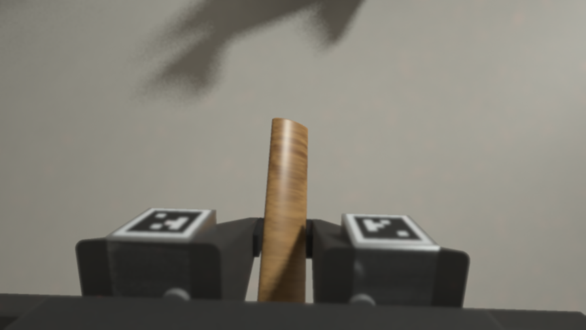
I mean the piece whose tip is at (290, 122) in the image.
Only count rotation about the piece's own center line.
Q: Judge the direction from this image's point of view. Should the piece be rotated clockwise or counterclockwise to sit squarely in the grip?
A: counterclockwise
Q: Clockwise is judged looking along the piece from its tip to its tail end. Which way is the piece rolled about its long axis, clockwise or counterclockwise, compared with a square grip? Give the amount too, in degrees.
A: counterclockwise, 27°
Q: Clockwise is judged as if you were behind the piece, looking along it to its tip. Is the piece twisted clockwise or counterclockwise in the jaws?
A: clockwise
